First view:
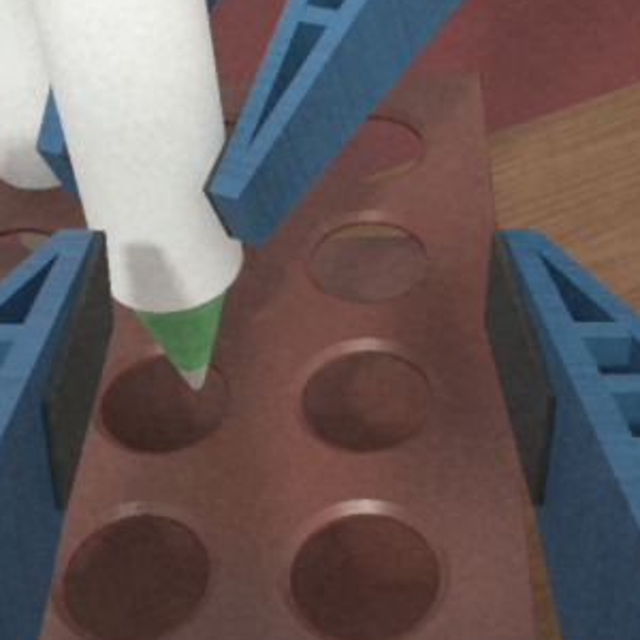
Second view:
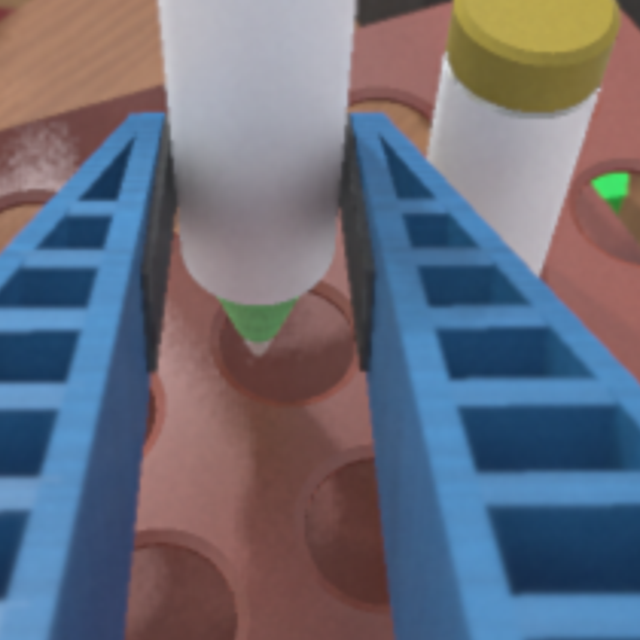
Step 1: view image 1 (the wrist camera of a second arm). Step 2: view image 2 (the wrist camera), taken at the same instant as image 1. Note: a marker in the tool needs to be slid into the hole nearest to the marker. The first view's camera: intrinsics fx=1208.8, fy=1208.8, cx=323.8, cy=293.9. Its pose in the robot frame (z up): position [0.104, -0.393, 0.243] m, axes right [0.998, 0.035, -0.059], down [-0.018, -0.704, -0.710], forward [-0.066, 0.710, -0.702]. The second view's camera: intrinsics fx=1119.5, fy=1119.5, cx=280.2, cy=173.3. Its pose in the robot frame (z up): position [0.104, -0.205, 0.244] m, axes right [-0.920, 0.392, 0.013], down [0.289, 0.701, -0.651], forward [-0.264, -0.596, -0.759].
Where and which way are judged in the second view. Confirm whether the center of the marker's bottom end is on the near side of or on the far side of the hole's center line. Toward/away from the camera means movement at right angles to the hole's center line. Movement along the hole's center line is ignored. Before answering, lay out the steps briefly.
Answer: The second view: leading end at (258, 349), hole at (287, 337)
The first view: leading end at (196, 384), hole at (164, 396)
Let g be the gap along the axis, d the offset away from the second view's camera, and s the offset to the right in the second view
s ≈ -4.0 mm
In the second view it looks -1.7 mm out along the axis: 0.54 g + 0.84 d + 0.02 s = -1.7
In the first view it looks 0.5 mm out along the axis: 0.67 g - 0.56 d + 0.49 s = 0.5
Solving: g = 1.3 mm, d = -2.8 mm
So: near side
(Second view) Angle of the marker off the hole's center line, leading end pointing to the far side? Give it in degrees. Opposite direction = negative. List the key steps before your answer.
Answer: If it were straight, the marker would be seen about 32° from end-on
It's seen about 32° from end-on
Its top leans 32 - 32 = 0°
So: 0
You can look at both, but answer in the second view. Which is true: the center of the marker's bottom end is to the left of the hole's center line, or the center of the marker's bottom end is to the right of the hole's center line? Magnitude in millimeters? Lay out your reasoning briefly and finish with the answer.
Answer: Leading end at (258, 349), hole at (287, 337)
Gap along the axis ≈ 1.3 mm
Pushed straight in, it lands at (258, 354)
Its miss has a component of 28.9 px left
Scale that way ≈ 7.3 px/mm
Offset = 28.9 / 7.3 = 4.0 mm
So: 4.0 mm left
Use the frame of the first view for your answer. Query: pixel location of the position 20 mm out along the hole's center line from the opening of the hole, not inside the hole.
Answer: (141, 297)
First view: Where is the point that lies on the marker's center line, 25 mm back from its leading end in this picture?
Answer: (170, 257)
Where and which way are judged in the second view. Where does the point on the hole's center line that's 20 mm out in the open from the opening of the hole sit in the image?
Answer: (290, 250)
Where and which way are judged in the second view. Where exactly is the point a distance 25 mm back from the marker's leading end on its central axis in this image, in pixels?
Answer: (258, 236)
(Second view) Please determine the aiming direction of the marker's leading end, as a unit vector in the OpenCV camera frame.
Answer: [-0.01, 0.65, 0.76]
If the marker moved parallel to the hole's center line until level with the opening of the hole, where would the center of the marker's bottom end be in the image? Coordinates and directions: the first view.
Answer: (197, 390)
